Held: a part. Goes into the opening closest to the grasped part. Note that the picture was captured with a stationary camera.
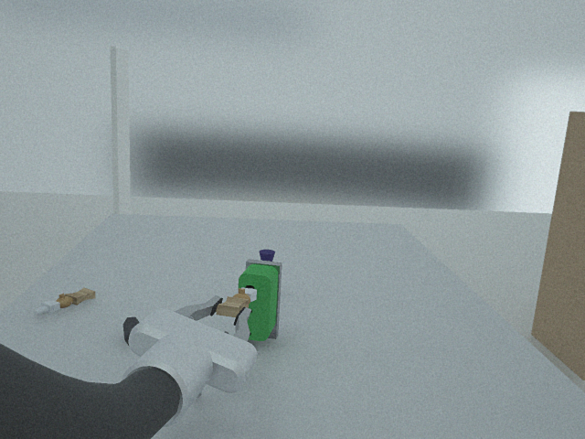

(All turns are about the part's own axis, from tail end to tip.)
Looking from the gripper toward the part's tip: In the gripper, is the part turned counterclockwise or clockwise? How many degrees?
Counterclockwise, 15°

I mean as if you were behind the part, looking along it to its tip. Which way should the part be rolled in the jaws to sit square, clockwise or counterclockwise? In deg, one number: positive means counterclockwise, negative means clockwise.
-15
